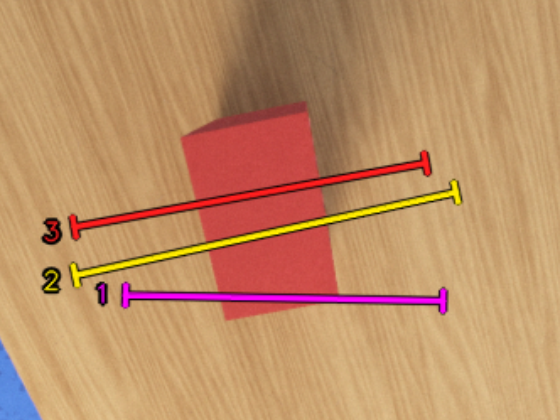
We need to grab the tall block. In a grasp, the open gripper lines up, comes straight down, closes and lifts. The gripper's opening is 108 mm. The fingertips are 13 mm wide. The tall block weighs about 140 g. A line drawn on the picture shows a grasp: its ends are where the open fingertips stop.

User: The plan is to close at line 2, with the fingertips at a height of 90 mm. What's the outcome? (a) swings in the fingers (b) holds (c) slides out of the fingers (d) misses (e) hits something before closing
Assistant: d
